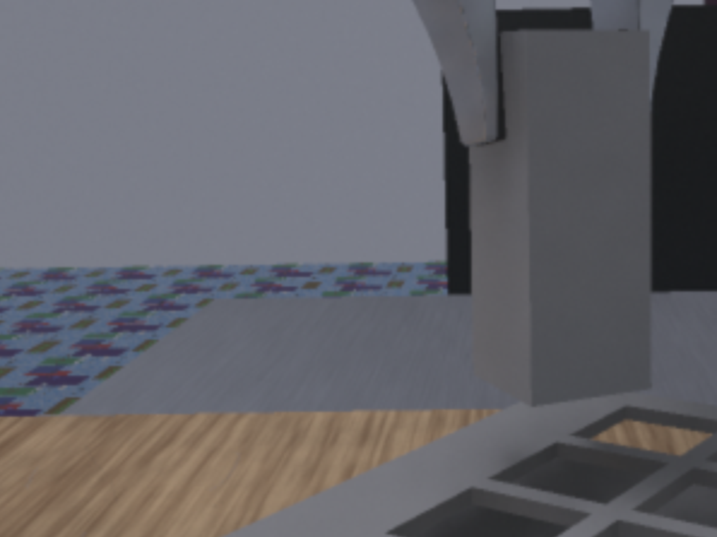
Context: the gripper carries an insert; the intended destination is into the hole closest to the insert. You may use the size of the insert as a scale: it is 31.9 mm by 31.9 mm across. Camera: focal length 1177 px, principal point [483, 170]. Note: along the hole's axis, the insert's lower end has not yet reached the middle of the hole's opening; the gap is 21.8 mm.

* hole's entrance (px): [579, 470]
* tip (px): [560, 381]
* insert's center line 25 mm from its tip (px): [558, 280]
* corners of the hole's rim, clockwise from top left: [487, 478], [556, 441], [669, 463], [606, 504]
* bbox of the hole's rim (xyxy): [487, 441, 669, 504]
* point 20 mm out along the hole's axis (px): [578, 390]
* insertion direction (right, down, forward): [0.02, 1.00, 0.09]
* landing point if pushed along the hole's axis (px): [561, 468]
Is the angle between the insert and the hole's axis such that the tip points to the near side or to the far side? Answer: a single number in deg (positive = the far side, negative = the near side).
0
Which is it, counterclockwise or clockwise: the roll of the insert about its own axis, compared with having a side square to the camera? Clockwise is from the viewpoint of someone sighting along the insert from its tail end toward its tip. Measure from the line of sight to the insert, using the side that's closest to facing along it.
counterclockwise
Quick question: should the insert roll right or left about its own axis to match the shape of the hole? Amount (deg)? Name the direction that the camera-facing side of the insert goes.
31° right
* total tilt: 0°
